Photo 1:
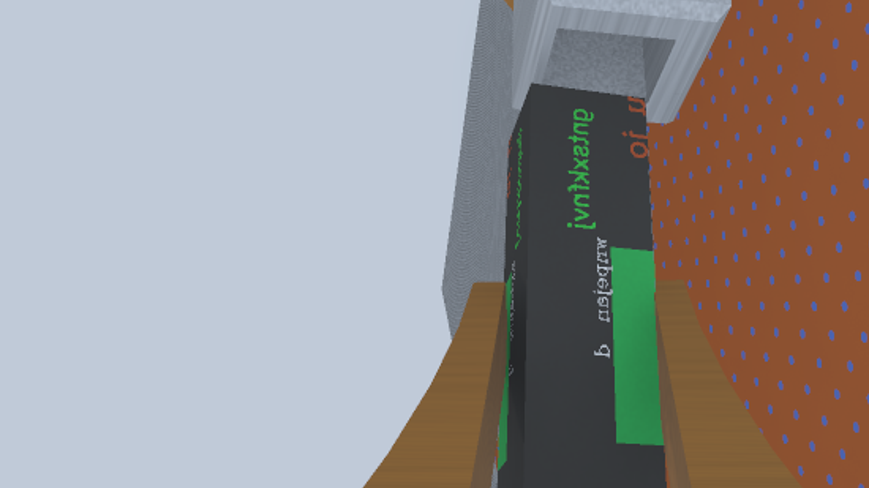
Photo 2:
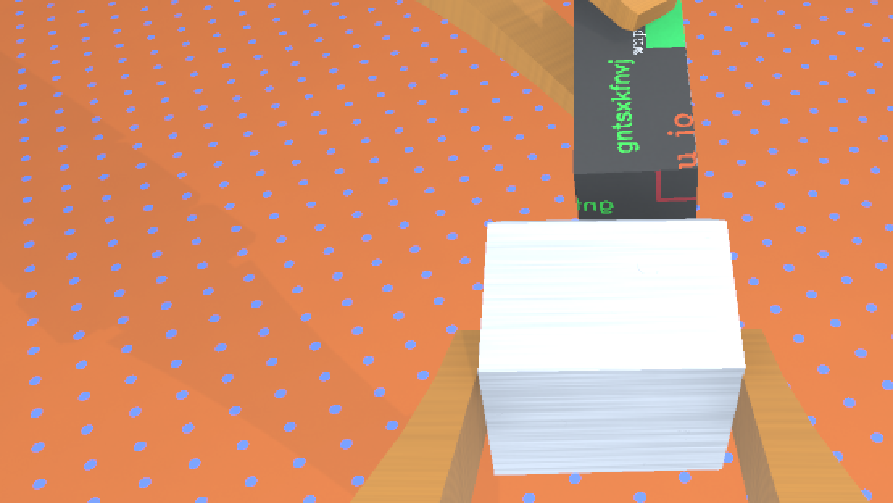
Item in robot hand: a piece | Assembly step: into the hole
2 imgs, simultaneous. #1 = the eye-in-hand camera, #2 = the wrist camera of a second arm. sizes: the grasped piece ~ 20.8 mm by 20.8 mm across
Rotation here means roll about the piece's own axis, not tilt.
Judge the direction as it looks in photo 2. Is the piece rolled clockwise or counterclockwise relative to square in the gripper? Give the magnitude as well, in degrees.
15° counterclockwise
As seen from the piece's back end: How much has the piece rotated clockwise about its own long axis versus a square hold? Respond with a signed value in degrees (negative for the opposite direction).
15
